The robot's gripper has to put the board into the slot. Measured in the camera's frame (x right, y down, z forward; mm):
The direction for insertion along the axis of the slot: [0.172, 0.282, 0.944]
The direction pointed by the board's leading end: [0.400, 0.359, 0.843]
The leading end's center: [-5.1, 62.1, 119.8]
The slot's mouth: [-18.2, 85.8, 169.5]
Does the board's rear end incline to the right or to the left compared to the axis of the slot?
Left

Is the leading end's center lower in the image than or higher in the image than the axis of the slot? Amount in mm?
Higher, 9 mm

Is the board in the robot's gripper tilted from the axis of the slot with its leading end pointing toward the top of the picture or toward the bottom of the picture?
Down

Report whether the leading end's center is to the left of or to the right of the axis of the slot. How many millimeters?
Right, 22 mm
